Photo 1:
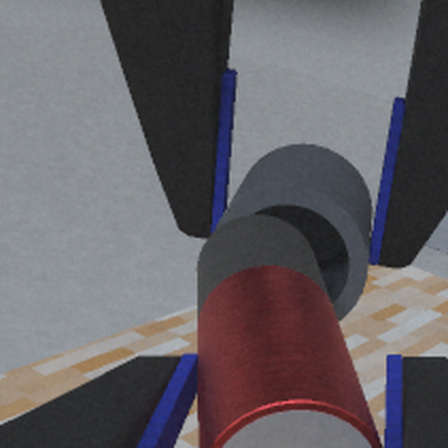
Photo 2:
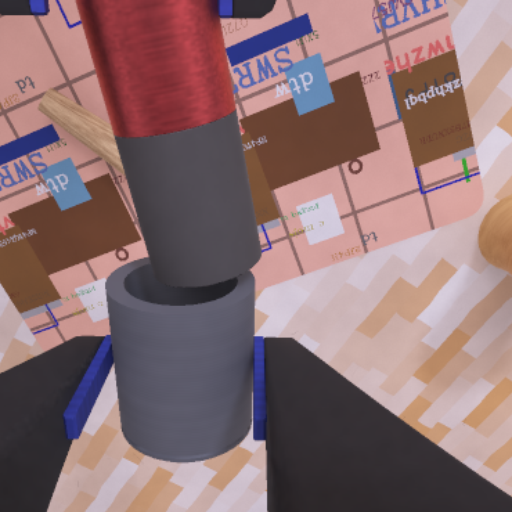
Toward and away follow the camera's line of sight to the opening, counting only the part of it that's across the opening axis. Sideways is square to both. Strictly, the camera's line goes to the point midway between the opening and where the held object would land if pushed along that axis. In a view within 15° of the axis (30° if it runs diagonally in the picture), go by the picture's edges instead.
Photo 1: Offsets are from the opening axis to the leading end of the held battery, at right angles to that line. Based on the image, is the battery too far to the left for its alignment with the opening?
Yes
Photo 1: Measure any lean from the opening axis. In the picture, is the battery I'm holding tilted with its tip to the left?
Yes
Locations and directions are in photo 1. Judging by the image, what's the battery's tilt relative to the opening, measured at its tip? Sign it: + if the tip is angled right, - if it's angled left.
-10.4°
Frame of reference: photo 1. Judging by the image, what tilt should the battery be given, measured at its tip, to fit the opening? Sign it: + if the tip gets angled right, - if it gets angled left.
10.4°
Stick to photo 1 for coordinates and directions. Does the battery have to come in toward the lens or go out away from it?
in
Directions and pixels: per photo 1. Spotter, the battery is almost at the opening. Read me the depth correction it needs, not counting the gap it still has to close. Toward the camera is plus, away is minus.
+2 mm
